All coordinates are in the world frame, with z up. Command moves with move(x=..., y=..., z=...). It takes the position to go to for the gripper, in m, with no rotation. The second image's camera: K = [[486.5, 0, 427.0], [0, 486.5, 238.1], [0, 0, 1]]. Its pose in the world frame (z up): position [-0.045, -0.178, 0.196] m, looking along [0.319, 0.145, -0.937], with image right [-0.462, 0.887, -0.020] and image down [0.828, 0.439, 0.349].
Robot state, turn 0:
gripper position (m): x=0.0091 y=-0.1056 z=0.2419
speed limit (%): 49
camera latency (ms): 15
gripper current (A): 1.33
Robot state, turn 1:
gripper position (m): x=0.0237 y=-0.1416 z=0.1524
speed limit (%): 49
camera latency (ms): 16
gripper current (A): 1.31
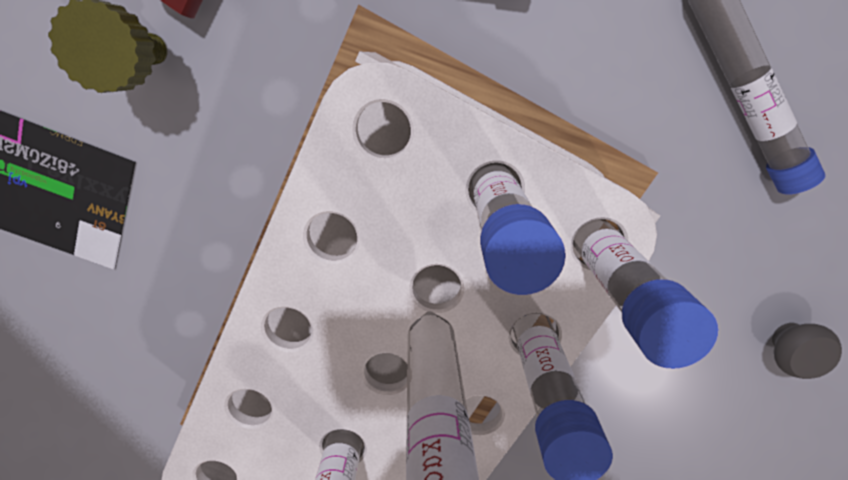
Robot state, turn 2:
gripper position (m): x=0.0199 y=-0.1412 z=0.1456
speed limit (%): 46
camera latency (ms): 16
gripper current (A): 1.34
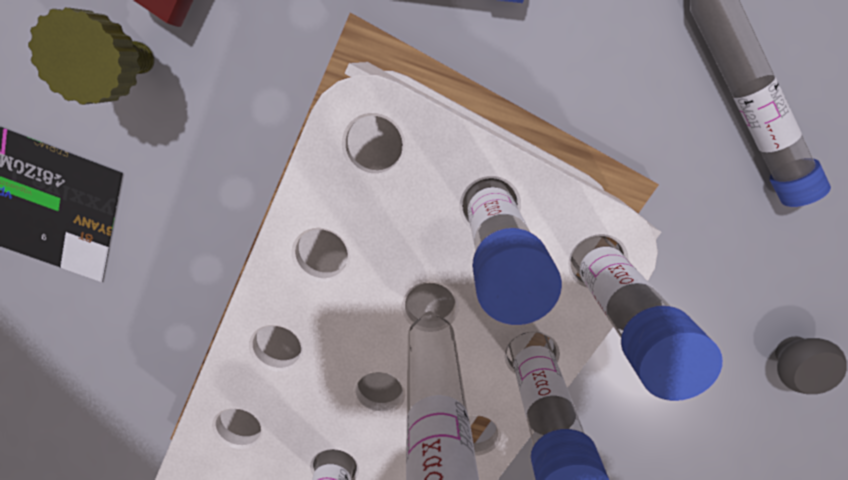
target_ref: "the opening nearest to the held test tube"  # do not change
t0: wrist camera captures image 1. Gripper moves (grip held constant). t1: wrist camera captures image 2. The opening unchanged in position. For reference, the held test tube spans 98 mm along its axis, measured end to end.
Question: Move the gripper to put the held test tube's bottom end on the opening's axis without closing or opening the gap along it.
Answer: move(x=0.0190, y=-0.1415, z=0.1456)
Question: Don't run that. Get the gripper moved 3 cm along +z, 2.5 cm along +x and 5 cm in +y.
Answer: move(x=0.0449, y=-0.0912, z=0.1756)
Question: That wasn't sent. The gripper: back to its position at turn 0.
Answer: move(x=0.0091, y=-0.1056, z=0.2419)
